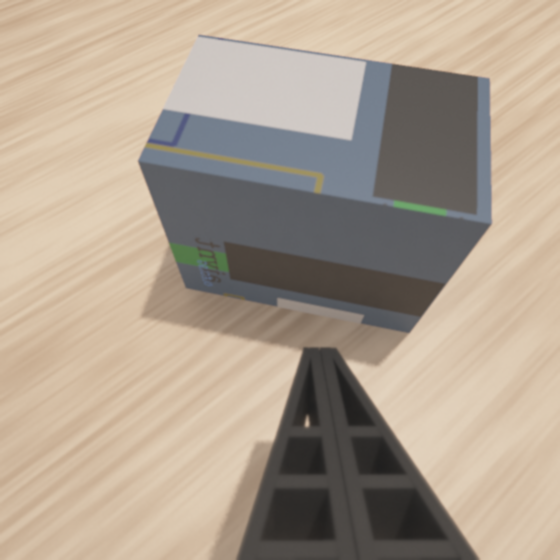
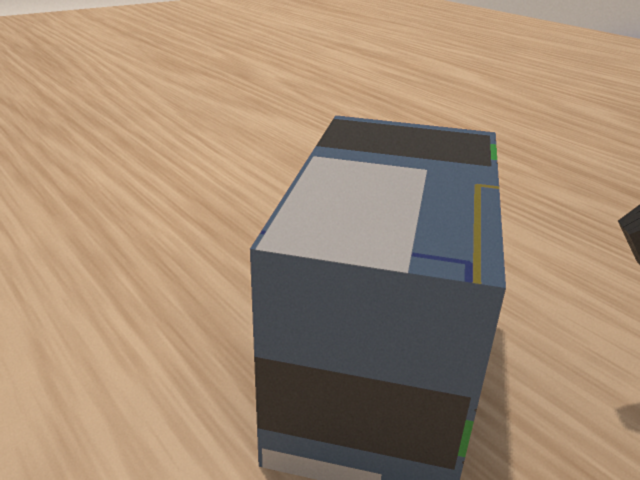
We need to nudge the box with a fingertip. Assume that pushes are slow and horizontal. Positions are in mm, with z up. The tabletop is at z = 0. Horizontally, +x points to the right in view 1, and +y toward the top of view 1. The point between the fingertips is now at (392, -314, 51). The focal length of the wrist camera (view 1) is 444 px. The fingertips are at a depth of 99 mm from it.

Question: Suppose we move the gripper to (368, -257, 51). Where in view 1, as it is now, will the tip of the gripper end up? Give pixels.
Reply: (225, 176)

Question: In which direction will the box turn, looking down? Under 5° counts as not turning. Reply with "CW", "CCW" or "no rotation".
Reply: CW
